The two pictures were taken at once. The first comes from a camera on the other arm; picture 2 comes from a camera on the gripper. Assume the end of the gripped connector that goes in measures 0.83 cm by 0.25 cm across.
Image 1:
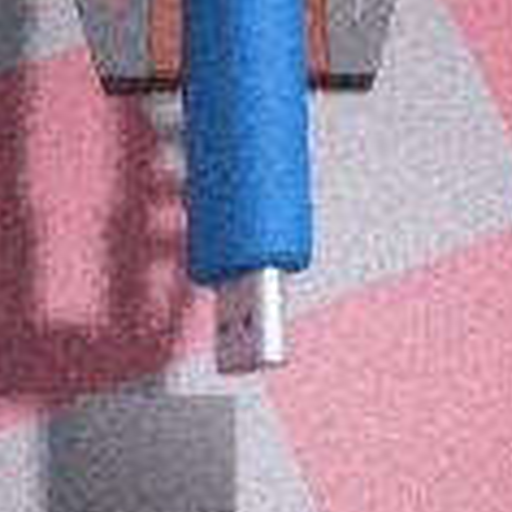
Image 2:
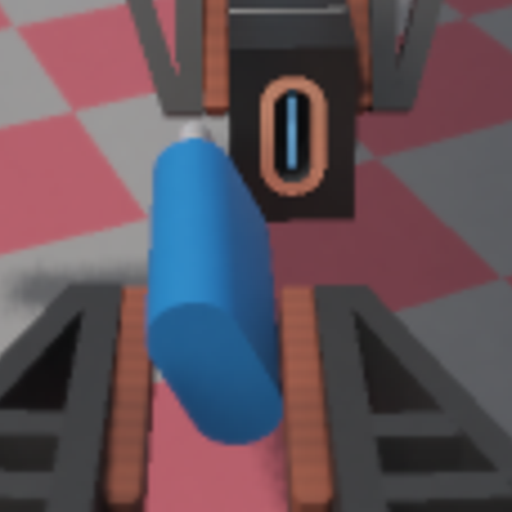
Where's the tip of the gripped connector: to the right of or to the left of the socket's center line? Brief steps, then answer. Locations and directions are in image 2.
Tip at (210, 162), socket at (292, 136)
Gap along the axis ≈ 2.7 mm
Pushed straight in, it lands at (211, 148)
Its miss has a component of 82.2 px to the left
Scale that way ≈ 11.82 px/mm
Offset = 82.2 / 11.82 = 7.0 mm
Answer: left
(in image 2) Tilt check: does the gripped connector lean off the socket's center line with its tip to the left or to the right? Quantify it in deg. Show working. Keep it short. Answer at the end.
Tip at (210, 162)
30 mm back along its center line: (215, 362)
If it were straight, that would be at (207, 360)
The difference has a component of 7.5 px to the right
At about 15.1 px/mm, that's 7.5 / 15.1 = 0.5 mm
Its back end leans asin(0.5 / 30) = 1° that way, so its tip points to the left
Answer: left, 1°
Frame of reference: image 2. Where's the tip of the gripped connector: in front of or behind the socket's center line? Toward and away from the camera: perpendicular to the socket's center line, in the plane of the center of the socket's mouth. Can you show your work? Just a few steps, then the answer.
Image 2: tip at (210, 162), socket at (292, 136)
Image 1: tip at (251, 369), socket at (156, 405)
Let g be the gap along the axis, d the offset away from image 2's camera, and s the offset to the right in image 2
s ≈ -7.0 mm
In image 2 it looks 1.5 mm out along the axis: 0.44 g + 0.9 d + 0.05 s = 1.5
In image 1 it looks 2.6 mm out along the axis: 1.0 g - 0.08 d = 2.6
Solving: g = 2.7 mm, d = 0.8 mm
Answer: behind
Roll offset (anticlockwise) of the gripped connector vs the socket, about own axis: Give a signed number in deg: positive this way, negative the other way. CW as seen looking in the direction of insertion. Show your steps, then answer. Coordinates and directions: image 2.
Across its tip, its midline runs from (197, 168) to (224, 156)
Matched to the socket, that would run from (195, 162) to (225, 161)
So it's rolled about 26° anticlockwise
Answer: 26
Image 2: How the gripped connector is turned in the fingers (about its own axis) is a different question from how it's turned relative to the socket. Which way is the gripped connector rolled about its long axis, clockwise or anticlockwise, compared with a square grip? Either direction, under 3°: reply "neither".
anticlockwise
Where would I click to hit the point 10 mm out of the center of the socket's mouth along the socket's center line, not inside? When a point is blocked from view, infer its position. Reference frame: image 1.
(156, 269)
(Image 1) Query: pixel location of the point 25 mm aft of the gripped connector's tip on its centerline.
(241, 43)
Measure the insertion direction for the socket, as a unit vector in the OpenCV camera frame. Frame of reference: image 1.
[0.00, 0.96, -0.27]
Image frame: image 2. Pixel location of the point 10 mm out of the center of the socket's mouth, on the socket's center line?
(298, 191)
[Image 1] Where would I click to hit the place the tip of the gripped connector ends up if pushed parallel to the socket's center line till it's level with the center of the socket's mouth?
(251, 406)
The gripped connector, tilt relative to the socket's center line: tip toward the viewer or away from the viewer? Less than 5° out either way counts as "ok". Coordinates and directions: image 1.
ok
